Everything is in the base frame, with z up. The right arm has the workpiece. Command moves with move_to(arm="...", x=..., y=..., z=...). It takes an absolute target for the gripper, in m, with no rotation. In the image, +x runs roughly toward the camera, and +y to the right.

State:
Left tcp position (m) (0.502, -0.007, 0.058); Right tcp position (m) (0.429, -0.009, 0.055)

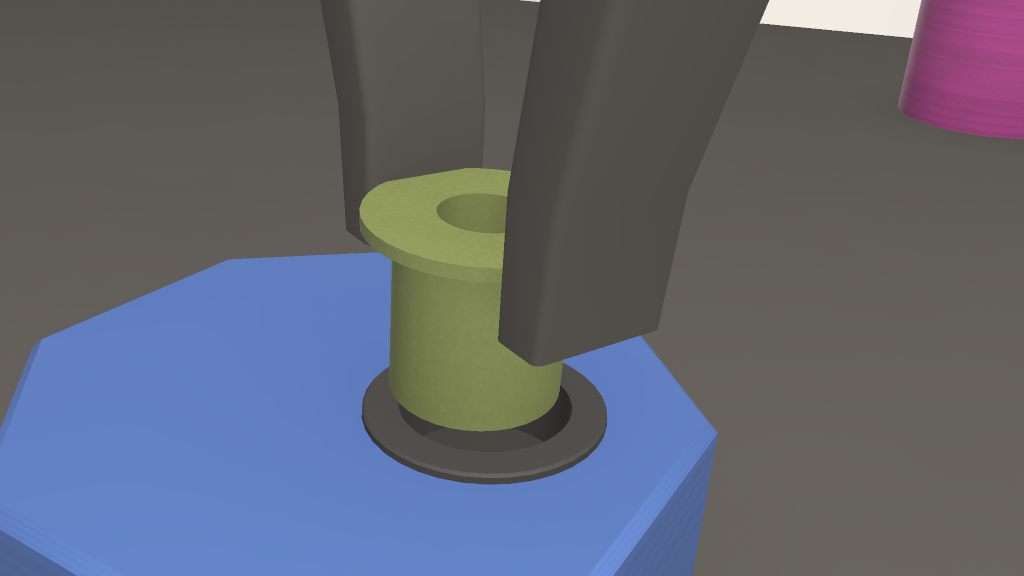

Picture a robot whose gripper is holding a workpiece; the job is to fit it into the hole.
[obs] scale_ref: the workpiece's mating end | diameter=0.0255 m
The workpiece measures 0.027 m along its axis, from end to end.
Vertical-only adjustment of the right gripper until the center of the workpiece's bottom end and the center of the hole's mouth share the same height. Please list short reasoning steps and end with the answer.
Now at (0.429, -0.009, 0.055)
Move by (0.000, 0.000, -0.002)
x: 0.429 + 0.000 = 0.429
y: -0.009 + 0.000 = -0.009
z: 0.055 - 0.002 = 0.053
Final answer: move_to(arm="right", x=0.429, y=-0.009, z=0.053)
